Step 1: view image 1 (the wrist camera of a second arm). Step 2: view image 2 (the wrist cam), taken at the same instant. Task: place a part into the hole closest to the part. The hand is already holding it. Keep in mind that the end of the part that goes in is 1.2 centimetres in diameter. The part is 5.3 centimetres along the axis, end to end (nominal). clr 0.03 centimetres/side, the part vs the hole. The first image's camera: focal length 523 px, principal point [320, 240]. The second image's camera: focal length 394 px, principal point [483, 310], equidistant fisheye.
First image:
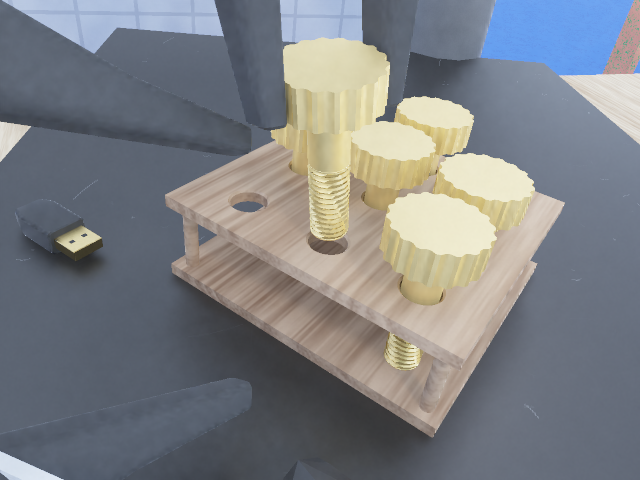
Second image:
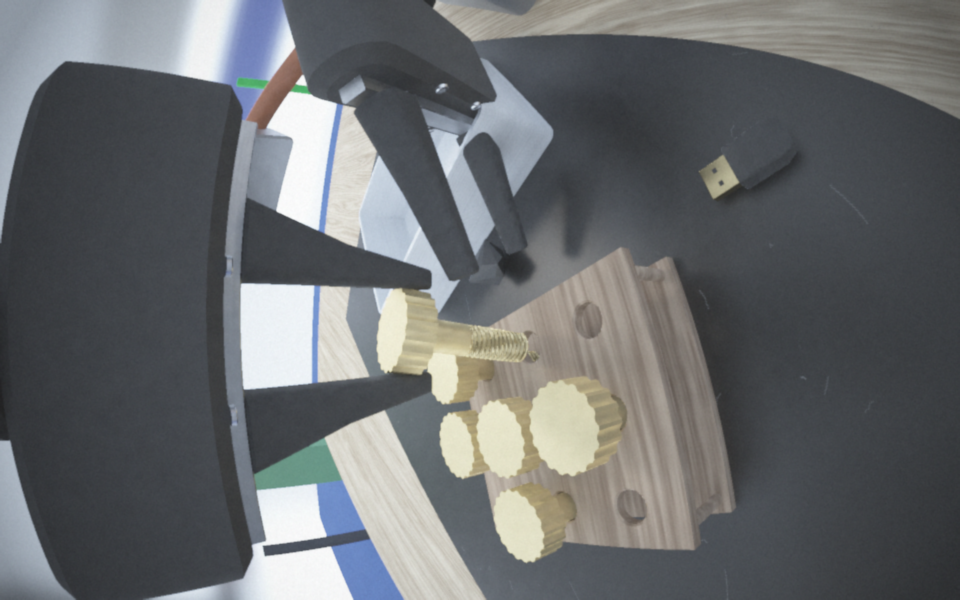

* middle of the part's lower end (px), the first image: [329, 228]
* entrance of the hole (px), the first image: [328, 240]
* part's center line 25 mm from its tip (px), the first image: [329, 161]
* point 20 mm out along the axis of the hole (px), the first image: [335, 186]
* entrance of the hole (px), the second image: [528, 347]
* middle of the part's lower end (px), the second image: [519, 347]
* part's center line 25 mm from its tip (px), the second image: [465, 340]
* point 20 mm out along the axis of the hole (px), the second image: [488, 350]
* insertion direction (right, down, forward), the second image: [0.83, 0.00, 0.56]
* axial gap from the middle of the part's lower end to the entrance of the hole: 5 mm
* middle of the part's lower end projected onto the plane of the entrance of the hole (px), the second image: [528, 347]
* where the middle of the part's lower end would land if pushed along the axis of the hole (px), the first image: [327, 240]
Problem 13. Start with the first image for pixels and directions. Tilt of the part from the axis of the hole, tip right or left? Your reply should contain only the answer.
right
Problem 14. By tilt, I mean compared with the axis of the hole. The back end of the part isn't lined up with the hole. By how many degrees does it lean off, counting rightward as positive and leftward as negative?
-6°
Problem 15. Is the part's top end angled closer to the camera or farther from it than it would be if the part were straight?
It's angled closer to the camera.
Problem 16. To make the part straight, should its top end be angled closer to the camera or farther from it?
It should be angled farther from the camera.
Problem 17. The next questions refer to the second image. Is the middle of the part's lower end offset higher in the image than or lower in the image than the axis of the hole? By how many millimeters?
0 mm
